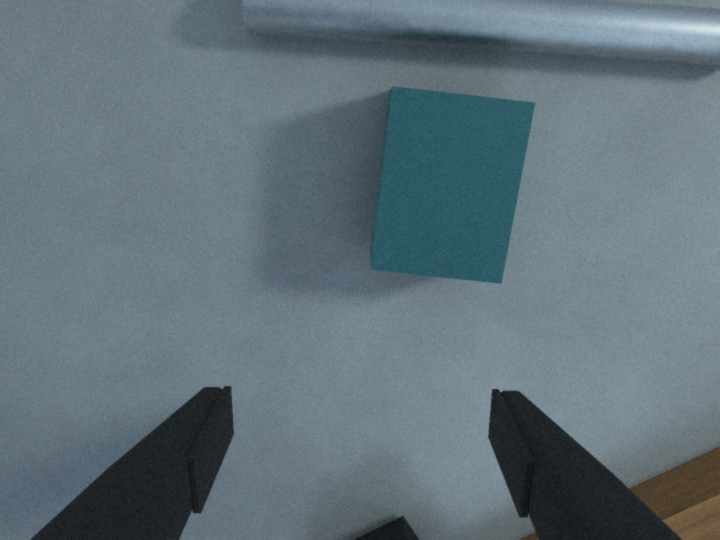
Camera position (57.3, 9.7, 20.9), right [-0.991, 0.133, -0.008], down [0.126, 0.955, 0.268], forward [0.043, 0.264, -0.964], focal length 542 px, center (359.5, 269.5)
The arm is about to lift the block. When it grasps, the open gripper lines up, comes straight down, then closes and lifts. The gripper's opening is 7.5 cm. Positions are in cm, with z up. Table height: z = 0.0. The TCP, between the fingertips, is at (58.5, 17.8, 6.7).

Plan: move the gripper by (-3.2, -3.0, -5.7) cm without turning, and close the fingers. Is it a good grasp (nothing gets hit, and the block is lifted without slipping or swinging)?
Yes
